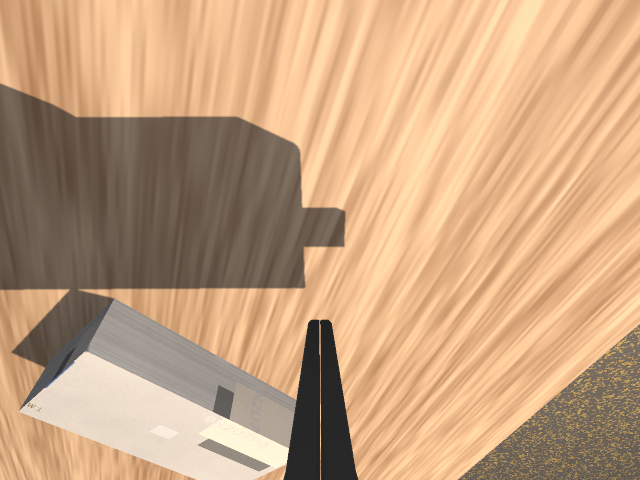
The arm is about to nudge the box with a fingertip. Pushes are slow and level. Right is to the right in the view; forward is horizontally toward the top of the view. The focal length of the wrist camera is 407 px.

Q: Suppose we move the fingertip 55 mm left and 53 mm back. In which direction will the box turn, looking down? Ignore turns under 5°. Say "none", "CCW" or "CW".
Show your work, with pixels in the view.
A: The push goes from (319, 324) to (178, 415).
In the view, it goes mostly left.
The center of mass is at (179, 408). Projected to the push's height, it's at (176, 417).
The push's line passes through the center of mass.
Pushing left, through the center of mass, slides it with almost no turn.
Answer: none
